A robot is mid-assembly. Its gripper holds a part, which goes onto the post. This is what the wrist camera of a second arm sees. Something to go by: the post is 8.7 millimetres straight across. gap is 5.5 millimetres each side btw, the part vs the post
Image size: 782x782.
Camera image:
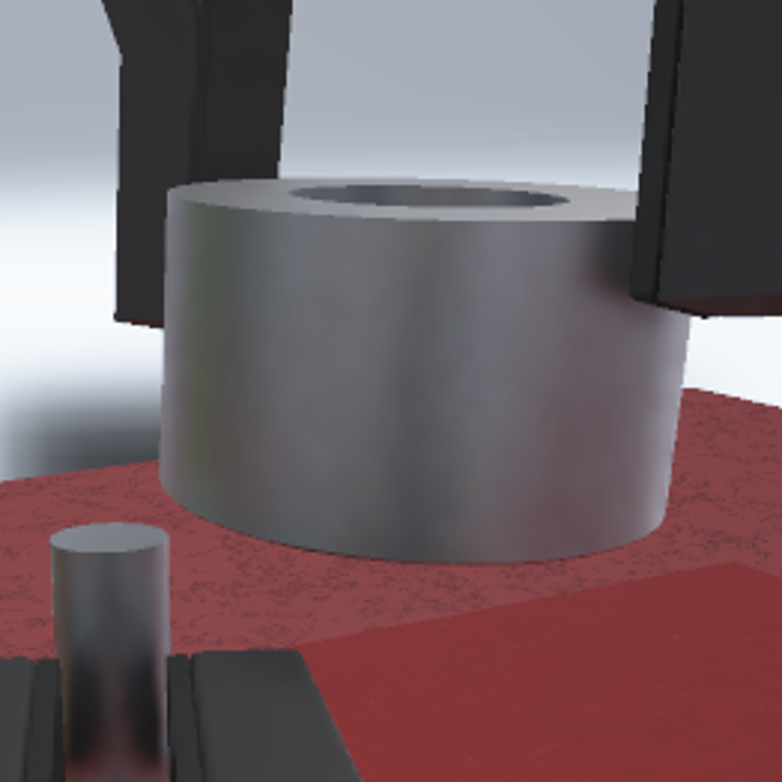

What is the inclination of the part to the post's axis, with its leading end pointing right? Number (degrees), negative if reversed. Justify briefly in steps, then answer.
Leading end at [403, 487]
20 mm back along its center line: [424, 222]
If it were straight, that would be at [405, 221]
The difference has a component of 16.5 px right
At about 14.02 px/mm, that's 16.5 / 14.02 = 1.2 mm
Its back end leans asin(1.2 / 20) = 3° that way, so its leading end points left
Answer: -3
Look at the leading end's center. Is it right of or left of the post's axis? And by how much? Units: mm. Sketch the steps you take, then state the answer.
Leading end at [403, 487], post at [108, 537]
Gap along the axis ≈ 1.7 mm
Pushed straight on, it lands at [403, 508]
Its miss has a component of 294.7 px right
Scale that way ≈ 13.42 px/mm
Offset = 294.7 / 13.42 = 22.0 mm
Answer: Right, 22.0 mm
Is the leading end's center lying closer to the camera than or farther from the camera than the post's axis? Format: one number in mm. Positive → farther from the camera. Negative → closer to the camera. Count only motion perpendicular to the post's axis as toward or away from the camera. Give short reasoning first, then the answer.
Leading end at [403, 487], post at [108, 537]
Gap along the axis ≈ 1.7 mm
Pushed straight on, it lands at [403, 508]
Its miss has a component of 25.3 px farther from the camera
Scale that way ≈ 3.22 px/mm
Offset = 25.3 / 3.22 = 7.9 mm
Answer: 7.9
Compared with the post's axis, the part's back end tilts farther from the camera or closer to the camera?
Closer
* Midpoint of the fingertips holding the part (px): [416, 318]
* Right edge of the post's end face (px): [167, 536]
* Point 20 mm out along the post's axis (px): [98, 261]
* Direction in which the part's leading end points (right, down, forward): [-0.01, 0.96, 0.29]
